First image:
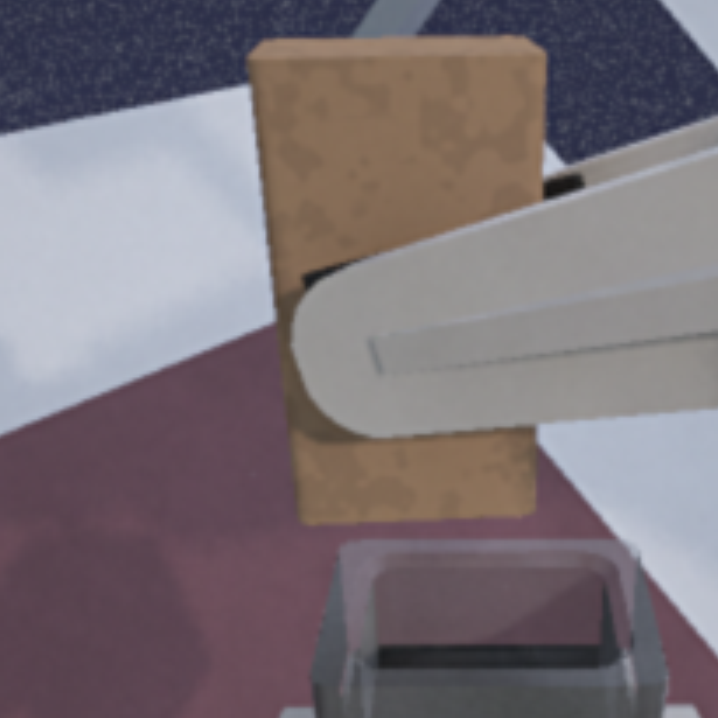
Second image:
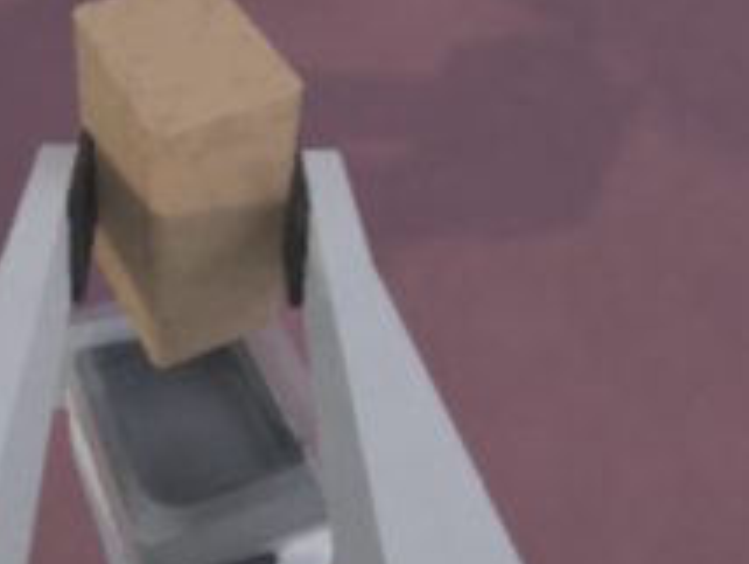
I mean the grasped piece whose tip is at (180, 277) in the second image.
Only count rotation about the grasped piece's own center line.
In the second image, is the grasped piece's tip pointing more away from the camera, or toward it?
away
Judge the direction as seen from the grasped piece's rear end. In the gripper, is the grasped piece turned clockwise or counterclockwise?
counterclockwise
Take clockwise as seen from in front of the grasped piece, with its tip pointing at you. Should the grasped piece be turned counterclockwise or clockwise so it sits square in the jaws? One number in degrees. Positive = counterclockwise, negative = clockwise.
+27
